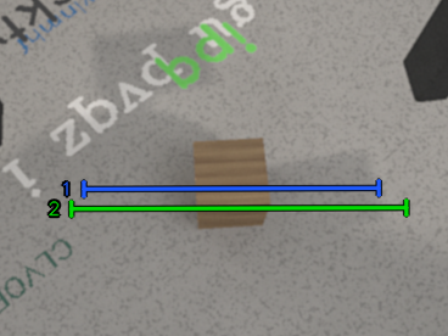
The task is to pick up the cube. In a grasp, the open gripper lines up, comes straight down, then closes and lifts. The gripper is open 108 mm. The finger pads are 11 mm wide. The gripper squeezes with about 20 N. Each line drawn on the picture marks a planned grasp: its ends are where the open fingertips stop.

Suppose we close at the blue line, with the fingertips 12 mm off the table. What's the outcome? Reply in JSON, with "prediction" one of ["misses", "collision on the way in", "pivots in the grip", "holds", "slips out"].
{"prediction": "holds"}
